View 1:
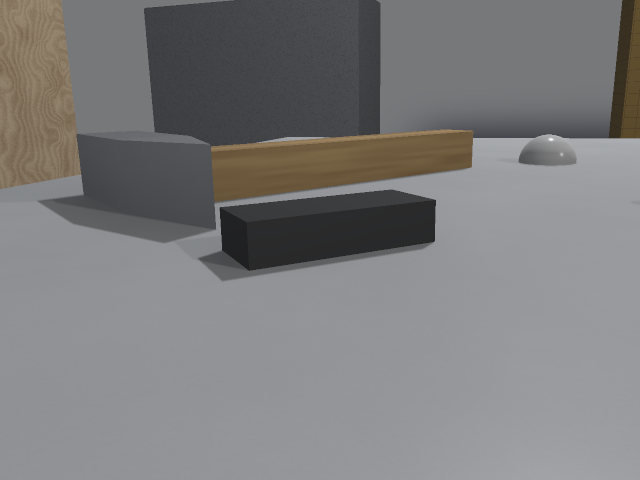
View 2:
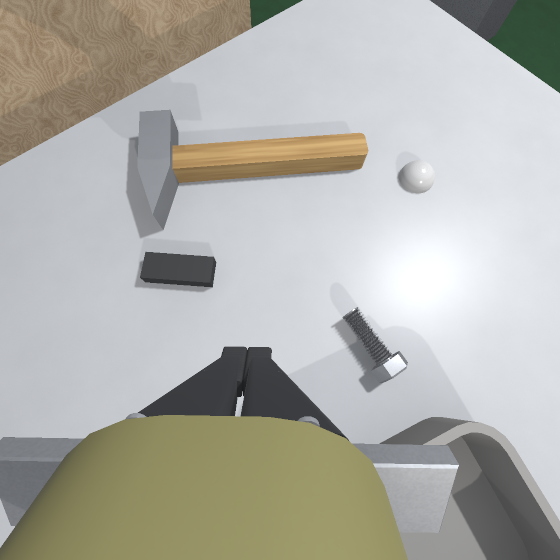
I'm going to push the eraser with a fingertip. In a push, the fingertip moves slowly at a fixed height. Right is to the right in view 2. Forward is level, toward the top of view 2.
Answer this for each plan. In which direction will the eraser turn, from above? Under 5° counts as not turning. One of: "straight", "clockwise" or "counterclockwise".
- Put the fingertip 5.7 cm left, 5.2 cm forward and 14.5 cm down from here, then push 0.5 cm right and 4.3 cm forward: counterclockwise
